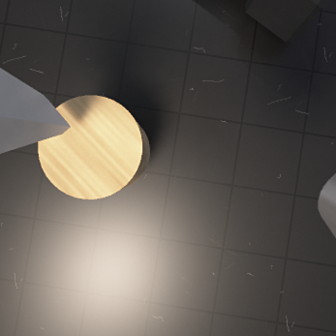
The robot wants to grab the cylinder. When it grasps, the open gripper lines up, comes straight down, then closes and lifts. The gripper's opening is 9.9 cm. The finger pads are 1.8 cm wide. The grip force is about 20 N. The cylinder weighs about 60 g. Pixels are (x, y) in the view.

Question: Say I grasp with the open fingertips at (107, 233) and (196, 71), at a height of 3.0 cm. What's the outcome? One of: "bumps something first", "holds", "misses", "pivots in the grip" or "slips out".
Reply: slips out
